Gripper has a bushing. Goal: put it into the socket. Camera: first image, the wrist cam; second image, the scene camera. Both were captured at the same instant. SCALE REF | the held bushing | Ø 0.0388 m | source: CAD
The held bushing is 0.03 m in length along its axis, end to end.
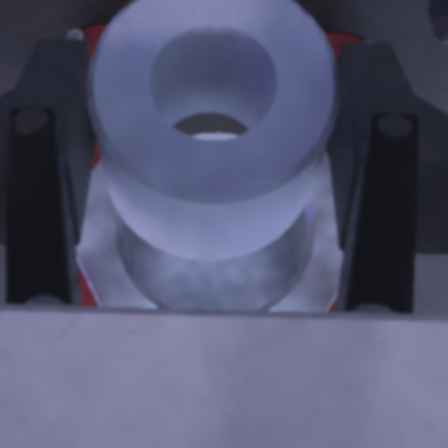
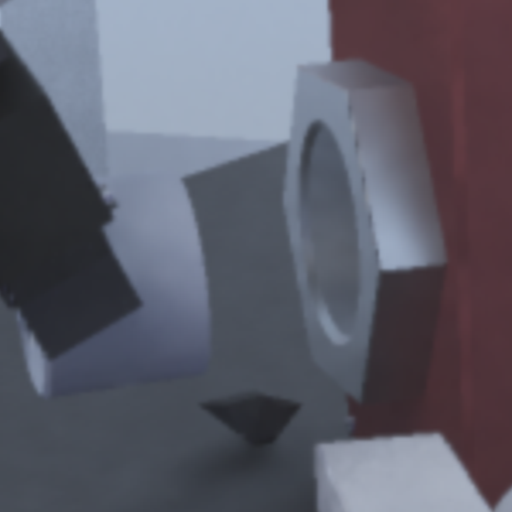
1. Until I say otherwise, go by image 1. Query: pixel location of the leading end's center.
(209, 160)
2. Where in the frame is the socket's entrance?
(214, 226)
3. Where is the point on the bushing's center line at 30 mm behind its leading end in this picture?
(213, 82)
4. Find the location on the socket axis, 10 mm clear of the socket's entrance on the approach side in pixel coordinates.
(215, 212)
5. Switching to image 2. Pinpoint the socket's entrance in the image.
(328, 233)
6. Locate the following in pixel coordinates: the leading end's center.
(185, 272)
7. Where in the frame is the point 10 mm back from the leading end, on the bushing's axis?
(133, 279)
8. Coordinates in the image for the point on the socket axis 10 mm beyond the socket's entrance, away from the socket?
(277, 238)
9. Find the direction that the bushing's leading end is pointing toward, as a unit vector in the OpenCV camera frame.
[0.96, -0.16, 0.23]
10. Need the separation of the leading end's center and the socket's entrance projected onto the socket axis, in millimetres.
28.3 mm
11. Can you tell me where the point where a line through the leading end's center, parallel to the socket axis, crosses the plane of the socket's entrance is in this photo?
(331, 256)
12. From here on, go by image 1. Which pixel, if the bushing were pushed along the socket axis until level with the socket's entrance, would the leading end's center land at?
(208, 207)
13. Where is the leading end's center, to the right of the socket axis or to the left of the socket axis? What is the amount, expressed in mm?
Left, 1.5 mm
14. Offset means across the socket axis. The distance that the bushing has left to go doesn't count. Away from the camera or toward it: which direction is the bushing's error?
Away from the camera.
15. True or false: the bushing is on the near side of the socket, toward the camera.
False
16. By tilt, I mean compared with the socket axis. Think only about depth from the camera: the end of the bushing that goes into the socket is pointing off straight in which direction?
Toward the camera
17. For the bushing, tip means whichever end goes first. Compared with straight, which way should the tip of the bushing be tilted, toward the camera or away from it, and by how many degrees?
Away from the camera, 2°
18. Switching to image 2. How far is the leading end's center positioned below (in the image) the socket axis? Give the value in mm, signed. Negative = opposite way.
+4.5
